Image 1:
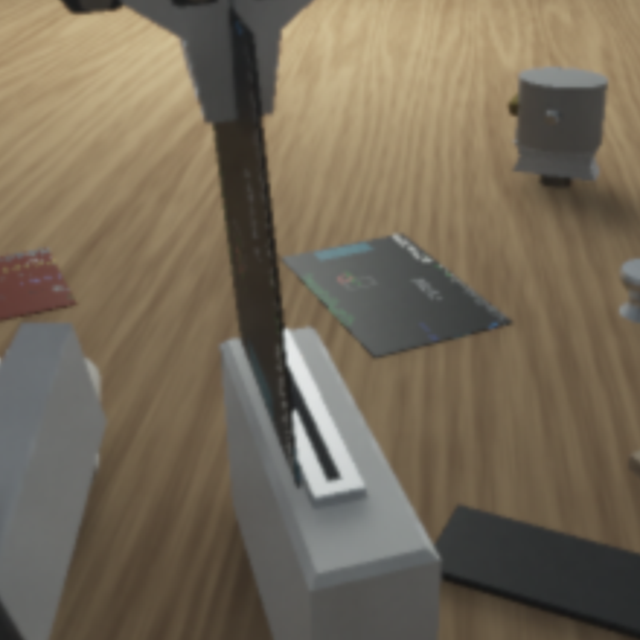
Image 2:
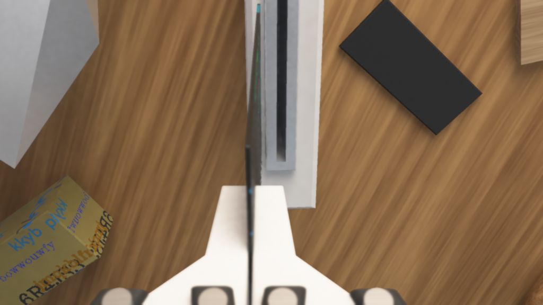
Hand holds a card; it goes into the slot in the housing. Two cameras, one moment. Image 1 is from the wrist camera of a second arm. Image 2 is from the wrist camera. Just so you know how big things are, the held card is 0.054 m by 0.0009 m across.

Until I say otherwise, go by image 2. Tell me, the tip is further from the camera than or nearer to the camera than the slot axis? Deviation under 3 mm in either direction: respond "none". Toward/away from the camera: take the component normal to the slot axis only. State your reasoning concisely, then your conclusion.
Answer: Image 2: tip at (259, 89), slot at (281, 83)
Image 1: tip at (267, 407), slot at (299, 402)
Let g be the gap along the axis, d the offset away from image 2's camera, and s the offset to the right in image 2
s ≈ -7.2 mm
In image 2 it looks 0.4 mm out along the axis: 0.35 g + 0.93 d + 0.05 s = 0.4
In image 1 it looks -0.6 mm out along the axis: 0.84 g - 0.51 d + 0.19 s = -0.6
Solving: g = 1.1 mm, d = 0.4 mm
=> none
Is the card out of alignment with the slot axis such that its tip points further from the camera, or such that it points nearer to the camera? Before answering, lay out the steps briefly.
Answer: Tip at (259, 89)
50 mm back along its center line: (255, 172)
If it were straight, that would be at (267, 165)
The difference has a component of 5.7 px further from the camera
At about 3.71 px/mm, that's 5.7 / 3.71 = 1.5 mm
Its back end leans asin(1.5 / 50) = 2° that way, so its tip points nearer to the camera
=> nearer
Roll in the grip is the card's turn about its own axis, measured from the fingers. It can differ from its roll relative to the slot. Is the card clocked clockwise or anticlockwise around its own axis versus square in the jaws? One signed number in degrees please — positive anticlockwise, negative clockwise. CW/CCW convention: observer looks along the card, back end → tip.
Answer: 0
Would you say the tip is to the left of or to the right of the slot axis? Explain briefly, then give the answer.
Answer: Tip at (259, 89), slot at (281, 83)
Gap along the axis ≈ 1.2 mm
Pushed straight in, it lands at (259, 88)
Its miss has a component of 22.6 px to the left
Scale that way ≈ 3.16 px/mm
Offset = 22.6 / 3.16 = 7.2 mm
=> left
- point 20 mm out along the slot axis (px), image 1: (295, 319)
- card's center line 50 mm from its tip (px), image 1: (241, 188)
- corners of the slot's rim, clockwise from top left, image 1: (263, 341), (277, 338), (343, 479), (326, 482)
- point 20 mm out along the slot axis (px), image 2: (286, 107)
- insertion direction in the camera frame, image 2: [-0.06, -0.46, 0.89]
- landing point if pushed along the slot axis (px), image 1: (268, 412)
